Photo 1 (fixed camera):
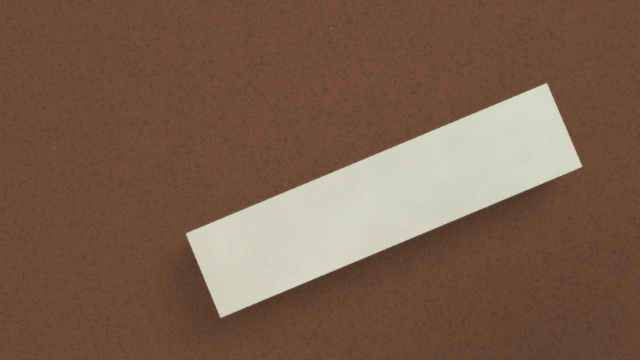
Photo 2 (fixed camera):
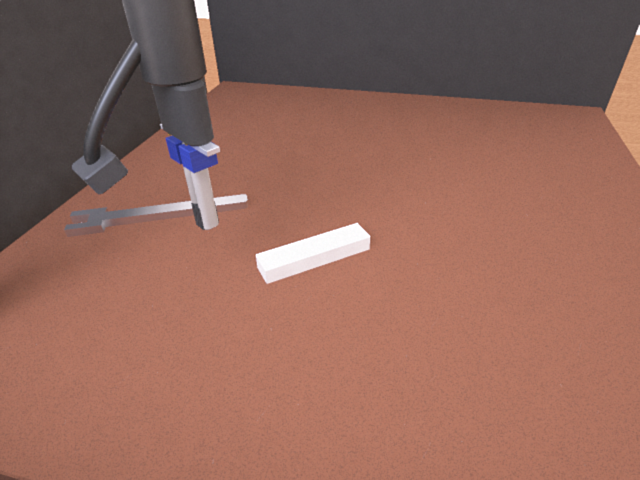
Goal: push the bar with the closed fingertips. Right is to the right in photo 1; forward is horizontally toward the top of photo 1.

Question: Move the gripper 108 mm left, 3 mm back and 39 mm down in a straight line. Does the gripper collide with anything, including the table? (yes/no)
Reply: no
